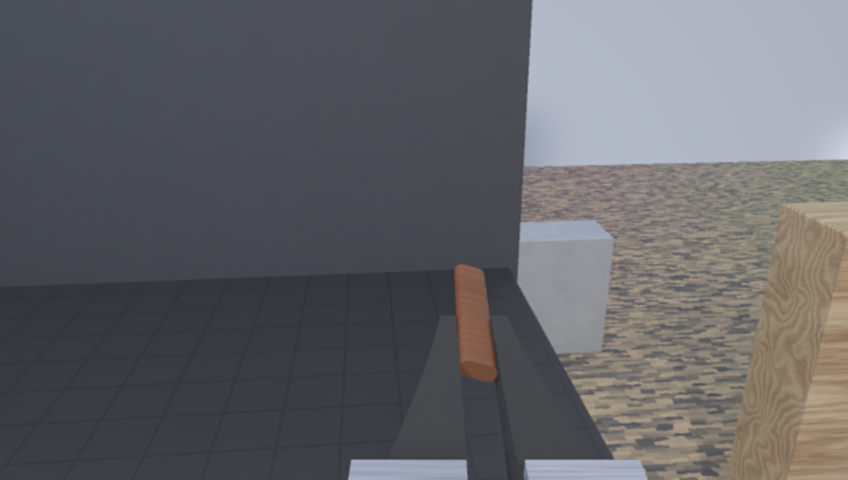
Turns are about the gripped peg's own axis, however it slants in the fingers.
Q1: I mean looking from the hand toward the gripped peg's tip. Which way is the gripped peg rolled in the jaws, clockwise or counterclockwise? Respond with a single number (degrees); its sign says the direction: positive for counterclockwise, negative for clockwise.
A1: -17
